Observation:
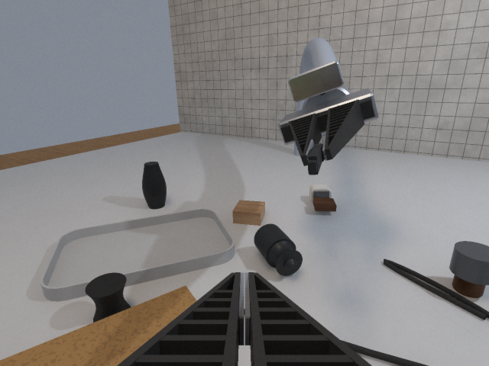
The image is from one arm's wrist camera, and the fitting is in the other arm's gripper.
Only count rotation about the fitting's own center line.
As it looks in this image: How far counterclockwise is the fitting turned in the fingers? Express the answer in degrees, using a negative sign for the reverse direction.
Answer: -12
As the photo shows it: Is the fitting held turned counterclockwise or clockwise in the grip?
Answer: clockwise
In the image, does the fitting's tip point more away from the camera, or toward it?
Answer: toward
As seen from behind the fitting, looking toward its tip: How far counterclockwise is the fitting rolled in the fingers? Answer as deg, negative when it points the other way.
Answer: 12
